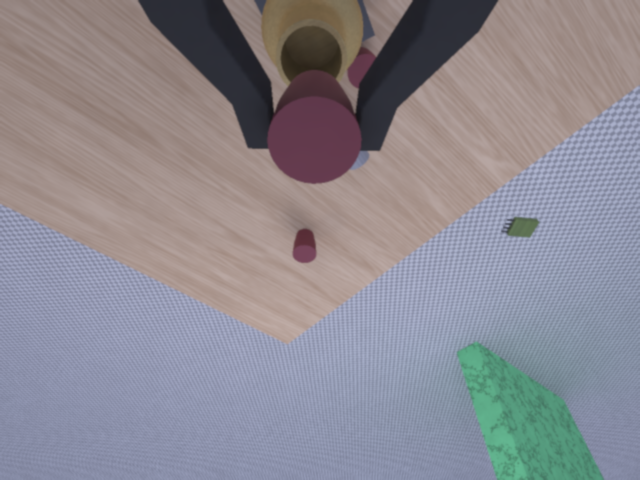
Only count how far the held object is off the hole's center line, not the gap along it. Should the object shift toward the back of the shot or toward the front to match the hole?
Toward the front

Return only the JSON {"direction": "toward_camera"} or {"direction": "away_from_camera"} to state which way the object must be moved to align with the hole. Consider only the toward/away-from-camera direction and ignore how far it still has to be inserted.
{"direction": "toward_camera"}

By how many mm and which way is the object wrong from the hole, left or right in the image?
1.5 mm right
